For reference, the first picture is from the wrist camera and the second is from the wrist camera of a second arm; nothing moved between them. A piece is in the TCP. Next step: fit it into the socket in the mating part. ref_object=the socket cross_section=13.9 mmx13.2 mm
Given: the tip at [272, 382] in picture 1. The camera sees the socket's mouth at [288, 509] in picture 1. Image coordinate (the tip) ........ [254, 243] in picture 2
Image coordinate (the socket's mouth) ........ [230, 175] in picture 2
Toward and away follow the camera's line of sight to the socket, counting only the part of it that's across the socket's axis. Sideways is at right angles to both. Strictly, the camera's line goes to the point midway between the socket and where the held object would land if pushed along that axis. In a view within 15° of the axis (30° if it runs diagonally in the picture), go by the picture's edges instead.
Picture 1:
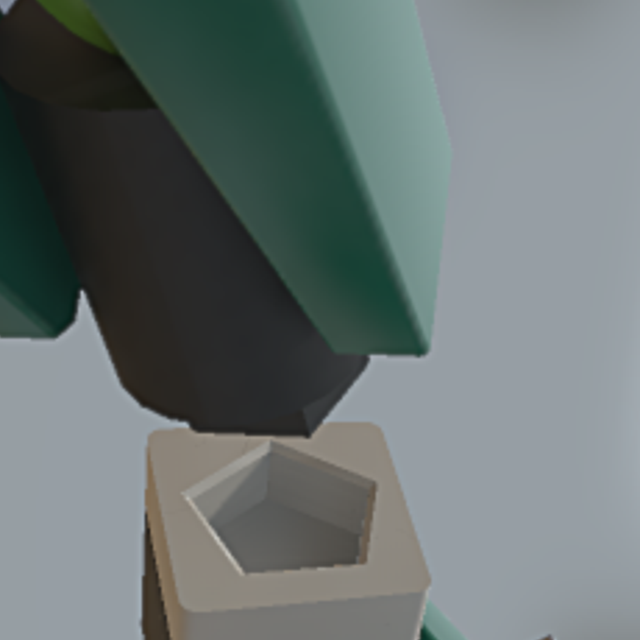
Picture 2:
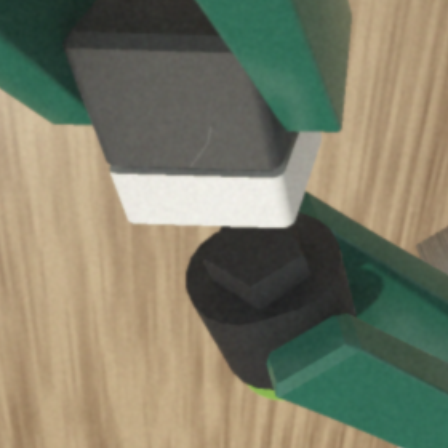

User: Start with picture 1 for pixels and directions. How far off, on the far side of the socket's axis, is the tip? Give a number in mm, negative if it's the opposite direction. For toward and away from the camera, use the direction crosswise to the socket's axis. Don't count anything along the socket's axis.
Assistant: -0.5
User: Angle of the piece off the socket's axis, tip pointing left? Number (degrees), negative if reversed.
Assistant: -16
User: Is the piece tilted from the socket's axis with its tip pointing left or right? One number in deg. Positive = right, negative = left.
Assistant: 16
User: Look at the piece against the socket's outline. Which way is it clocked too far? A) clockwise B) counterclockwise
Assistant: A
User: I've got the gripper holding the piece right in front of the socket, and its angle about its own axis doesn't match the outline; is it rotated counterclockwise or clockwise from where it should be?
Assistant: It's rotated 24° clockwise from where it should be.
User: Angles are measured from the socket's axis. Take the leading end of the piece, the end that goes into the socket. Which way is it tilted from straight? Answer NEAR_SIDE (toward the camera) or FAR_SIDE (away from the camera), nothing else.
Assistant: FAR_SIDE
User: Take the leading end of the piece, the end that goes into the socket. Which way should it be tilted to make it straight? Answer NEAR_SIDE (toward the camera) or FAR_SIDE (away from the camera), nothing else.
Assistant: NEAR_SIDE
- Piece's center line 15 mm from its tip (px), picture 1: [222, 212]
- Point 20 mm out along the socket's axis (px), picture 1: [312, 312]
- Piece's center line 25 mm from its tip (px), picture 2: [287, 324]
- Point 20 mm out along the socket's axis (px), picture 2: [260, 289]
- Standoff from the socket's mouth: 13.4 mm
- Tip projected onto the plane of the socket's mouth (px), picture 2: [234, 164]
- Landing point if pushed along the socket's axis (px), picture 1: [259, 510]
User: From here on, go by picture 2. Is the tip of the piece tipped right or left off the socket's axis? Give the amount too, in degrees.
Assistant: Left, 4°
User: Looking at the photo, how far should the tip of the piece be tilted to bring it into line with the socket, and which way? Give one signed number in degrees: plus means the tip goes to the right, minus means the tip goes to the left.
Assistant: 4°
